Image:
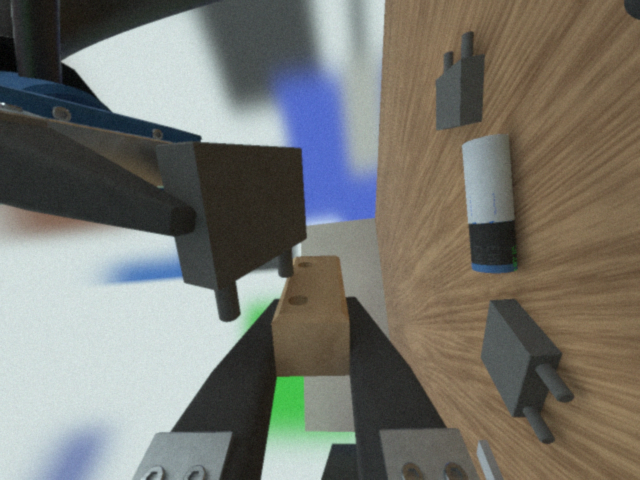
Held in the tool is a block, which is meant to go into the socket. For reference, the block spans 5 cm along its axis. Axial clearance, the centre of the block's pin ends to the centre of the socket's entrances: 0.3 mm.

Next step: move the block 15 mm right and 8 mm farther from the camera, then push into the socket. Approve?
No. Roll the block 24.4° counterclockwise, as seen from its back end. Then make that move, and push it straight in.

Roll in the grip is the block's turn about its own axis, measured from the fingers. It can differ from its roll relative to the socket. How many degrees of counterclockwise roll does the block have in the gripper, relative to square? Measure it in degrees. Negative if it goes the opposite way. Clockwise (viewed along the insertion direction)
-1.4

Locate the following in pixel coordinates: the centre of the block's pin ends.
(262, 293)

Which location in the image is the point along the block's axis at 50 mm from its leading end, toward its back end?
(245, 147)

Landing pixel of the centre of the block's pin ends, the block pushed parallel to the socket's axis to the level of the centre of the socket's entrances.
(262, 294)

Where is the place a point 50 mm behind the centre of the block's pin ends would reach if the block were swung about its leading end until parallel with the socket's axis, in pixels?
(246, 147)
